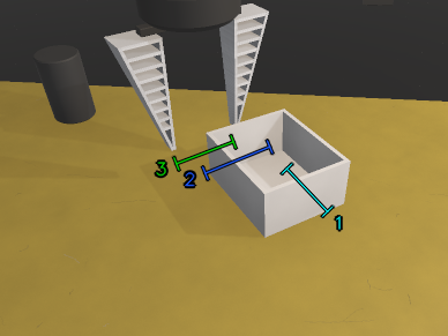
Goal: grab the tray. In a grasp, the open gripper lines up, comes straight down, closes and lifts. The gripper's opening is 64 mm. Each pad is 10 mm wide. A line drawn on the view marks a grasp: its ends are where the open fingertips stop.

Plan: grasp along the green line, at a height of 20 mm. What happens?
The fingers miss it, and close on air.
